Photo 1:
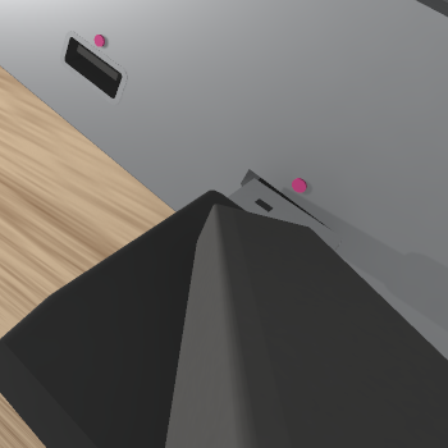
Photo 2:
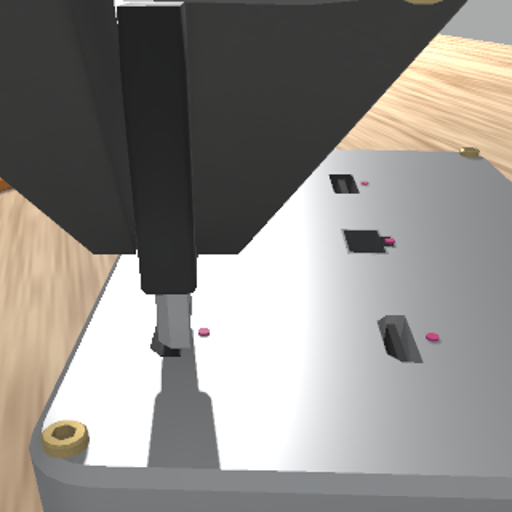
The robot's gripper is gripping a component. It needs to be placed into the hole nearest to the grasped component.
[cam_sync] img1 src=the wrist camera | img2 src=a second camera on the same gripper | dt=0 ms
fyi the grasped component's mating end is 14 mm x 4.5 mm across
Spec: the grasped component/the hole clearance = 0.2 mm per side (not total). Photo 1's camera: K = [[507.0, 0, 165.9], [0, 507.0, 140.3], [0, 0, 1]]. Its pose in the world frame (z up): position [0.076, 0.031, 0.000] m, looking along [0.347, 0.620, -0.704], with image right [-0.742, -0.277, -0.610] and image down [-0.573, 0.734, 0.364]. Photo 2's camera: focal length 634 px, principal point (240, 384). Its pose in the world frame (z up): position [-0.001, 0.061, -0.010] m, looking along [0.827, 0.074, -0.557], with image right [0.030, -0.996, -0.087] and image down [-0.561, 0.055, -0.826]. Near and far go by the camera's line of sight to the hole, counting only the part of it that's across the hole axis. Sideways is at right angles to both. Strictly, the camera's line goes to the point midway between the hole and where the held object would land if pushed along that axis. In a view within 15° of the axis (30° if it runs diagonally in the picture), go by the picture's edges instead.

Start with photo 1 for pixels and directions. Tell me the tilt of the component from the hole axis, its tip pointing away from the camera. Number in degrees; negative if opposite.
-1

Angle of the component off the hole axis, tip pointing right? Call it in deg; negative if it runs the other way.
+2

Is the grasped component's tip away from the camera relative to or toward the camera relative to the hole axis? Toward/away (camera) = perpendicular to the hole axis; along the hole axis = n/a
Toward

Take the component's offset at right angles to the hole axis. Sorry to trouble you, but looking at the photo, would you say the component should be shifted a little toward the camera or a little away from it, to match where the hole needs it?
away

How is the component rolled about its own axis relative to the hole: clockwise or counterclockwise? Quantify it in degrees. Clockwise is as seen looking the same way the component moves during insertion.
Counterclockwise, 4°

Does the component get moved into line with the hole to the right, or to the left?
left

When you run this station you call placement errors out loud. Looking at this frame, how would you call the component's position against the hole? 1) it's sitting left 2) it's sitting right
2
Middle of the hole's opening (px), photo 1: (282, 211)
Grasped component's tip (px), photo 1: (291, 218)
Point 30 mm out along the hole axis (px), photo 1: (156, 334)
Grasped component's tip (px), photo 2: (176, 326)
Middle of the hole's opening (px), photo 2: (169, 332)
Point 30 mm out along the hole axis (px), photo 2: (157, 124)
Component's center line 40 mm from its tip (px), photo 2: (154, 17)
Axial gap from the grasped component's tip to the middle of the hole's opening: 2 mm
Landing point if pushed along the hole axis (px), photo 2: (176, 337)
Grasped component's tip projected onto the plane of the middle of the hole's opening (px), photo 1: (296, 212)

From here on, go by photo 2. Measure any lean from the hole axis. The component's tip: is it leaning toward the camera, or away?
toward
